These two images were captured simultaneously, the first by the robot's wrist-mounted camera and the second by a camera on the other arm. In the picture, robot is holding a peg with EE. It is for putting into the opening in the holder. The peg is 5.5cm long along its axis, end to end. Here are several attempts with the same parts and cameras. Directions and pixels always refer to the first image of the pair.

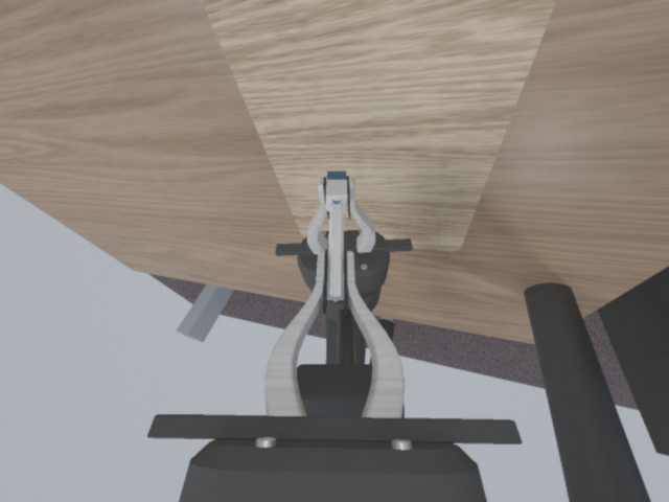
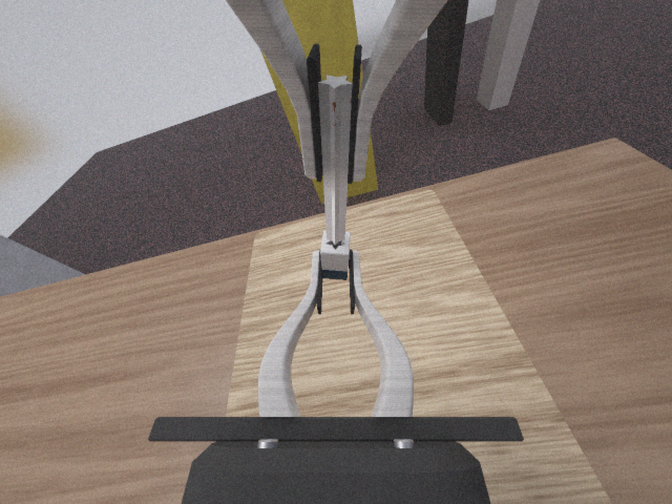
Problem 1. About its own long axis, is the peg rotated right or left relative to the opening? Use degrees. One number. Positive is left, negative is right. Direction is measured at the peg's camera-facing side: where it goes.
0
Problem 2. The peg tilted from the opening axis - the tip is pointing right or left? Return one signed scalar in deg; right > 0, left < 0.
0
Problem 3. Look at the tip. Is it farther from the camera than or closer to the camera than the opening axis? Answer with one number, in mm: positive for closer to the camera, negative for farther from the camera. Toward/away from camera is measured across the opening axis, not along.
0.0
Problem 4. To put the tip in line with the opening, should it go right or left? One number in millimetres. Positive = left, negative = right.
0.0
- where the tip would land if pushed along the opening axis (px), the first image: (336, 204)
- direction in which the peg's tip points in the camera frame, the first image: [0.01, -0.82, 0.57]

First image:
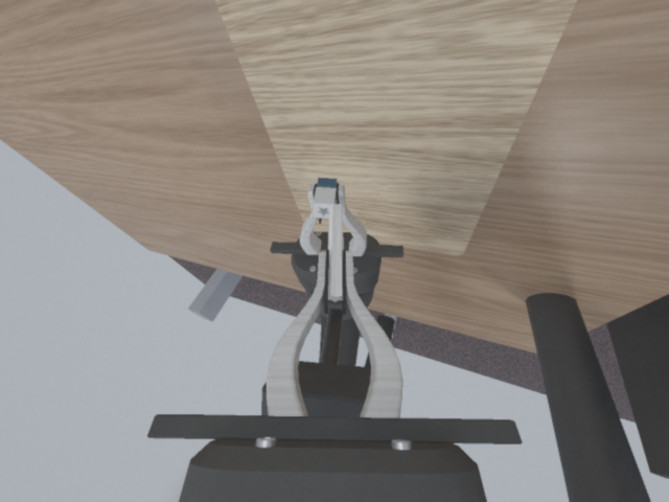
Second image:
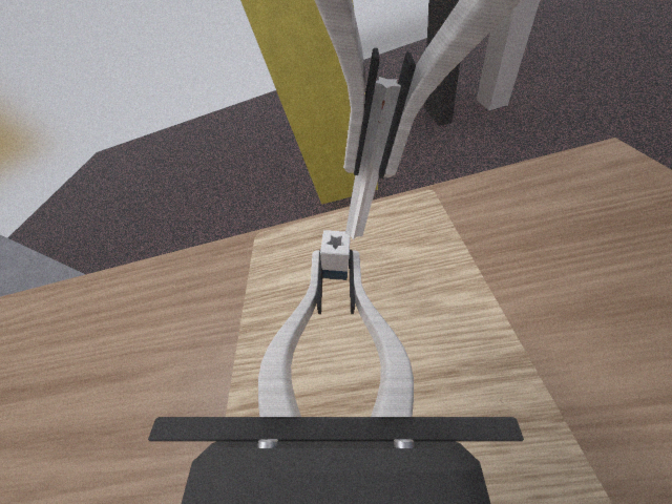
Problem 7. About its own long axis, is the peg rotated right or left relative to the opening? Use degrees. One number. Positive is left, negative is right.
-5
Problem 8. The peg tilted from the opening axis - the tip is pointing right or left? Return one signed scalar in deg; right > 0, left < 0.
-4
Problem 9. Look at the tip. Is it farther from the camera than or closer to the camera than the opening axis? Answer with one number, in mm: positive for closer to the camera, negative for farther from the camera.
+5.7
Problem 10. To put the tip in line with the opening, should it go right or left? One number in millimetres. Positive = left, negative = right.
+6.9
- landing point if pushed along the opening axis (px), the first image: (336, 206)
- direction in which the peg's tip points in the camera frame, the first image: [0.01, -0.82, 0.57]

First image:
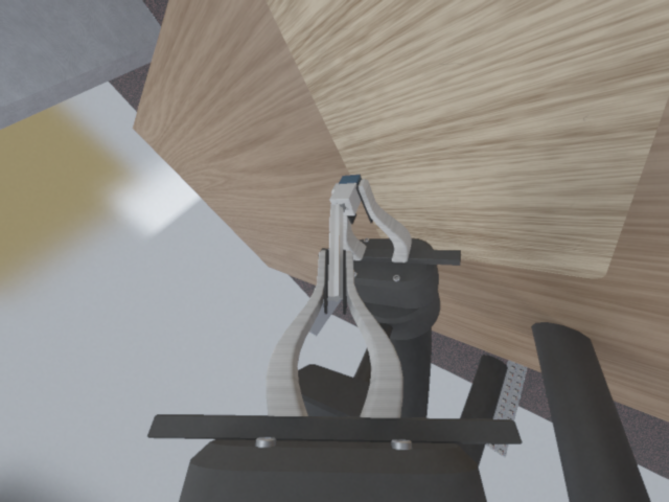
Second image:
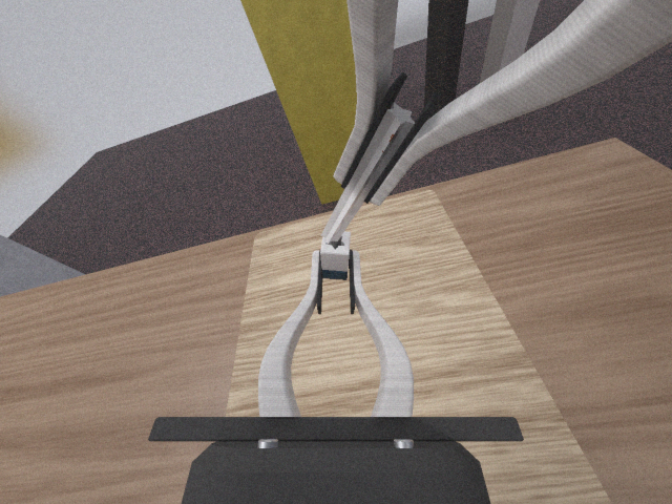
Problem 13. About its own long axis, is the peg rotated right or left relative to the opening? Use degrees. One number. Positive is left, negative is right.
-8
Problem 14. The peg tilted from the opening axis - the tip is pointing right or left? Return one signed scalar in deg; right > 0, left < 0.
-18
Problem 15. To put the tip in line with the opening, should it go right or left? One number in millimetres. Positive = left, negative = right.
-3.1
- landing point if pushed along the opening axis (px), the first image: (337, 205)
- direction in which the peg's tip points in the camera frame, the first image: [0.01, -0.82, 0.57]

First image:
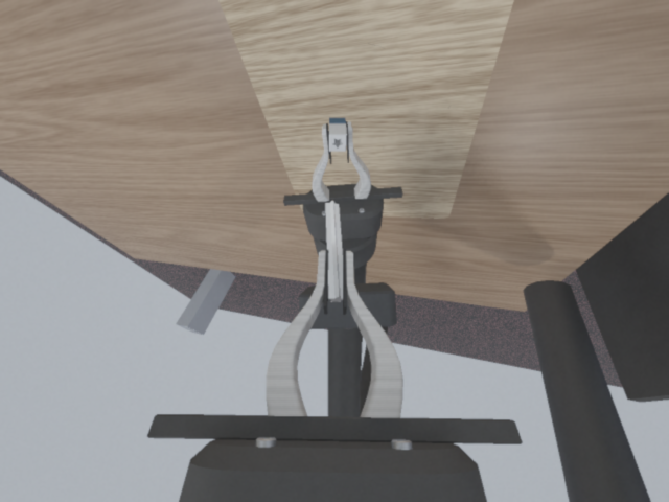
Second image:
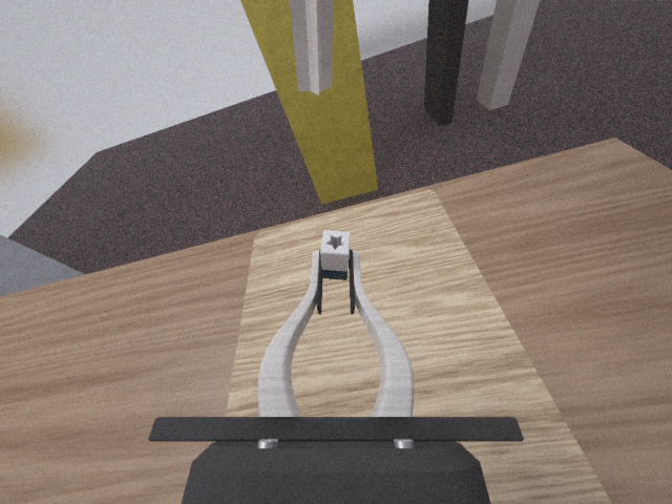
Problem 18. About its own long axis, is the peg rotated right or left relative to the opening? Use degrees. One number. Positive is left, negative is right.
+24
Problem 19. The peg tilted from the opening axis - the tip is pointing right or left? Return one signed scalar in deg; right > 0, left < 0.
-2
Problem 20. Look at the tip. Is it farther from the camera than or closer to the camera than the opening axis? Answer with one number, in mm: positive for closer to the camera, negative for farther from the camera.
-1.6
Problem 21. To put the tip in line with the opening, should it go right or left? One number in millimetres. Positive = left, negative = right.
-4.7
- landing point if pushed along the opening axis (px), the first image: (331, 145)
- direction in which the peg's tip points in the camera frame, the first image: [-0.05, -0.85, 0.52]

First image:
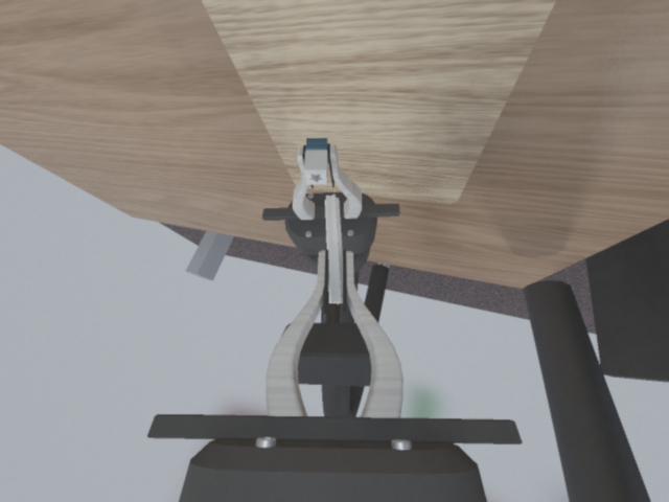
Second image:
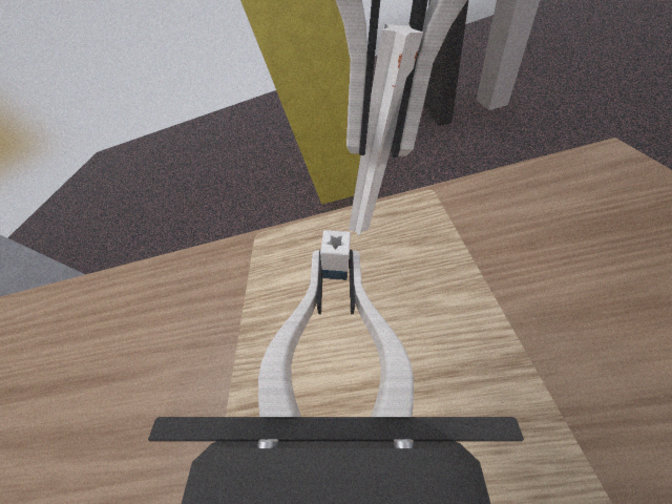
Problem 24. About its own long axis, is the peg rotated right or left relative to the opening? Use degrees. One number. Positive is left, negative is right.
+9
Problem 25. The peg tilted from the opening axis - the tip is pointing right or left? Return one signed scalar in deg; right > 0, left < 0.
-4
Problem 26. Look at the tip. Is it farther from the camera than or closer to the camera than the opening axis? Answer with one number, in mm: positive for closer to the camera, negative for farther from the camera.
-0.9
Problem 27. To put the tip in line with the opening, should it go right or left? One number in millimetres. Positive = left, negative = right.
+8.5
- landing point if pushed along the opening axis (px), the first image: (331, 180)
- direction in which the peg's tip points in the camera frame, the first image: [-0.05, -0.94, 0.35]

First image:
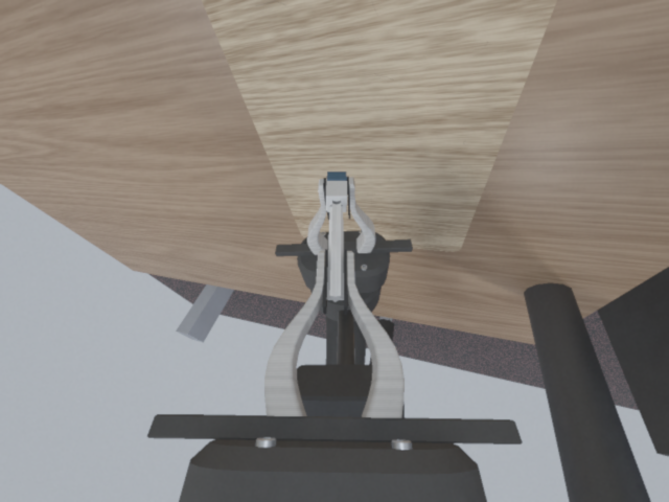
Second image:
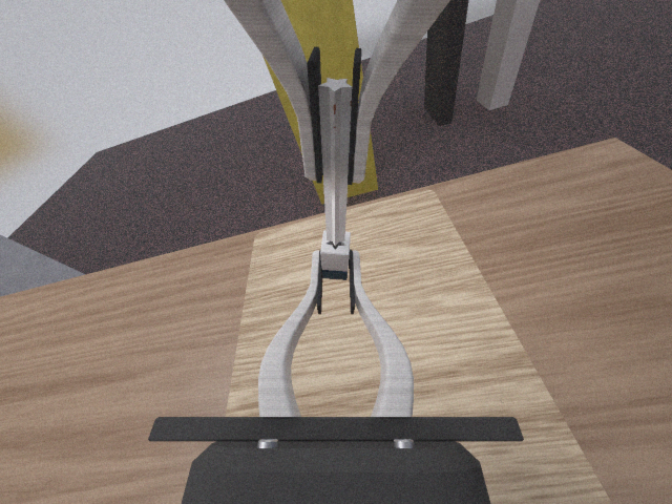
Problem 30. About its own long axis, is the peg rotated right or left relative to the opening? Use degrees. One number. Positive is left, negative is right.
0
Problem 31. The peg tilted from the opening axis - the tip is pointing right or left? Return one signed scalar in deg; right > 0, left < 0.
0
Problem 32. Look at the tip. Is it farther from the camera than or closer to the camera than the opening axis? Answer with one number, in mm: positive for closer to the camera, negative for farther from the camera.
+0.1
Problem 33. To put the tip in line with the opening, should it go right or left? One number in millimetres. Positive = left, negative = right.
0.0
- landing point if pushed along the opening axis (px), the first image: (336, 204)
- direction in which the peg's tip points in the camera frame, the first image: [0.01, -0.82, 0.57]
